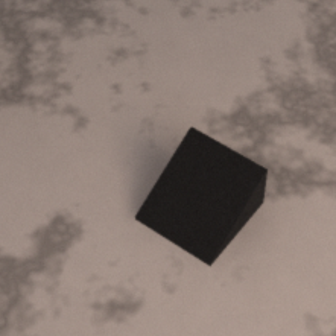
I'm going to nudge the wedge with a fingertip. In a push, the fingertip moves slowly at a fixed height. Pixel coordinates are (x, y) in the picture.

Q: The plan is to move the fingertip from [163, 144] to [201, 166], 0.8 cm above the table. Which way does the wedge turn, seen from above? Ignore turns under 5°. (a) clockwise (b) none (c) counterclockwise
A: a
